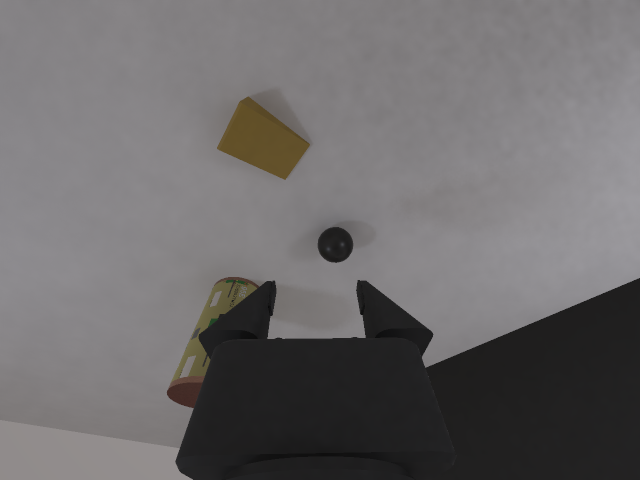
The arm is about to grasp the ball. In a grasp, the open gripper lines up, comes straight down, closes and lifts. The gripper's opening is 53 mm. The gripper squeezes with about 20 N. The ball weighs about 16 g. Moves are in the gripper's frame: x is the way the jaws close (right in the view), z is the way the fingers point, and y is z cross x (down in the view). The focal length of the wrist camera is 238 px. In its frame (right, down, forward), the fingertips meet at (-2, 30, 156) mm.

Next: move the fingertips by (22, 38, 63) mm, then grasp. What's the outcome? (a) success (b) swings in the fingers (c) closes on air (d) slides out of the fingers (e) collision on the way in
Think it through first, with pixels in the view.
Open fingertips: (312, 261) and (366, 261)
Their height above the table: 41 mm
Way in: clear.
Between the pads: nothing. They close 4 mm short of it.
Answer: c
